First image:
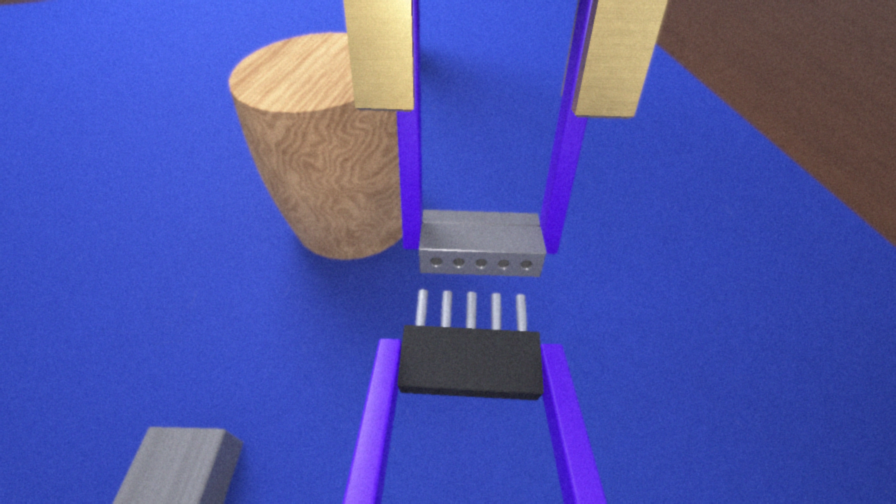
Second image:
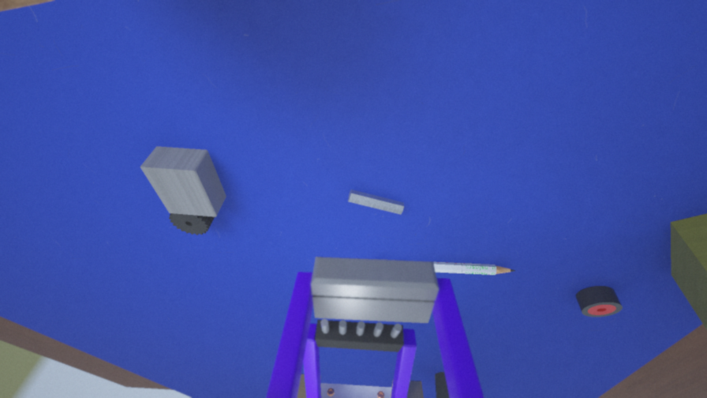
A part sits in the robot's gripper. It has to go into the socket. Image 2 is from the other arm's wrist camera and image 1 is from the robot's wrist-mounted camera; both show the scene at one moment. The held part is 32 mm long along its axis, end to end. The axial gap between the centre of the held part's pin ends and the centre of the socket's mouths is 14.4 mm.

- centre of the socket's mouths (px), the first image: (481, 263)
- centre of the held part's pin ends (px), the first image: (471, 294)
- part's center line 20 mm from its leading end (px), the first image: (470, 353)
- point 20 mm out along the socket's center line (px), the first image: (483, 307)
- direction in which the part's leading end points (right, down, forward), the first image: [0.05, -0.85, 0.53]
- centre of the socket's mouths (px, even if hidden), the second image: (371, 307)
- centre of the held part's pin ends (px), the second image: (361, 324)
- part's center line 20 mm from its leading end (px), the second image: (359, 335)
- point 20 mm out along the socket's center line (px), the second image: (368, 332)
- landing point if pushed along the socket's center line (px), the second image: (362, 306)
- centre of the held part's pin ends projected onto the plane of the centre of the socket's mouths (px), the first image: (471, 263)
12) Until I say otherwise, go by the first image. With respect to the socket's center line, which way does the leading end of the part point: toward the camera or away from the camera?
toward
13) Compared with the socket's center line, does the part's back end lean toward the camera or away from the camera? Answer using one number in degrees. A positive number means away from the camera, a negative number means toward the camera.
15
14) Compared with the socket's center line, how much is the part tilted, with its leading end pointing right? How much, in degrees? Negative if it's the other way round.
3
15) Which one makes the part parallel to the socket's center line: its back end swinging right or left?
right
